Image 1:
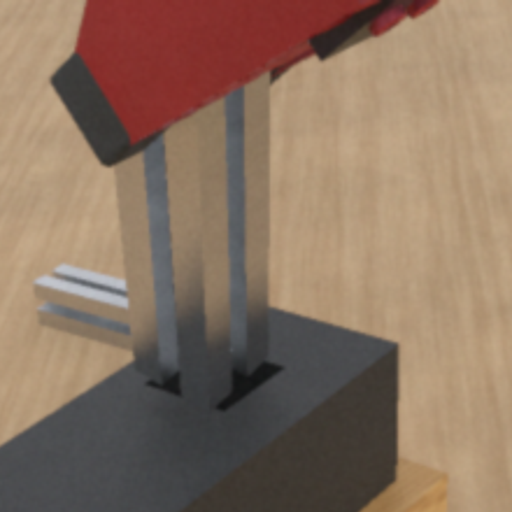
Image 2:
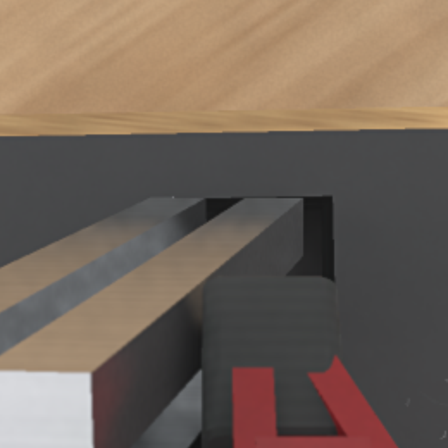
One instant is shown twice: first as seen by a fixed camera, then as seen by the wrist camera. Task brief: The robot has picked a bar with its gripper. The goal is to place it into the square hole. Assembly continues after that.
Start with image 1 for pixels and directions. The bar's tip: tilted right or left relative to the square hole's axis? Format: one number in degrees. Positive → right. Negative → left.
-1
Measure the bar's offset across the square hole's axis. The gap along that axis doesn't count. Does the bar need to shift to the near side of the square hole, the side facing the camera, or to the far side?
far
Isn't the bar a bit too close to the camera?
Yes
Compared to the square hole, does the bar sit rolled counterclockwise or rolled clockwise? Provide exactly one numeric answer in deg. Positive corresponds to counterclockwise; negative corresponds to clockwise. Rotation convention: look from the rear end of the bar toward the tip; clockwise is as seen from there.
-1
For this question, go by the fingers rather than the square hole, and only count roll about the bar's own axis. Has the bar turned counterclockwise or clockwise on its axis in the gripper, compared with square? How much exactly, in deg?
1° counterclockwise
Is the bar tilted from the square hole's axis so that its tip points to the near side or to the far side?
Far side
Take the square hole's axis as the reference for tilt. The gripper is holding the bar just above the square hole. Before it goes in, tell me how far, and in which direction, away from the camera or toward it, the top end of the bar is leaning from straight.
17 degrees, toward the camera
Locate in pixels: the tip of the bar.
(201, 362)
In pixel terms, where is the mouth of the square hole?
(215, 375)
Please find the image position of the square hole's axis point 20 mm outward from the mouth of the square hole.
(209, 289)
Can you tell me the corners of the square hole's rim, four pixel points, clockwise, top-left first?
(143, 384), (206, 342), (286, 367), (224, 411)
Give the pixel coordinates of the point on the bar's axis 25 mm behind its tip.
(197, 271)
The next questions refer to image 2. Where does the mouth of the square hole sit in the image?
(253, 278)
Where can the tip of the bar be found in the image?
(227, 274)
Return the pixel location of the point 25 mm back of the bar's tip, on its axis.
(186, 310)
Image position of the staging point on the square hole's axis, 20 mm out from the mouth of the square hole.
(258, 271)
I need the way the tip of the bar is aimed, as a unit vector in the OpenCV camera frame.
[0.20, -0.16, 0.97]
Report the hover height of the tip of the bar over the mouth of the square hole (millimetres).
4.6
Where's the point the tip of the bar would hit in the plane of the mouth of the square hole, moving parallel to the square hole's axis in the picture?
(226, 276)
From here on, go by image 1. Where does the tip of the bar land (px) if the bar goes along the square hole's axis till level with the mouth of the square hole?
(203, 382)
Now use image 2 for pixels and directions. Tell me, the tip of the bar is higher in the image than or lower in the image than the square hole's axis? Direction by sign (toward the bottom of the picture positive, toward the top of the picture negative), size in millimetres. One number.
-0.4
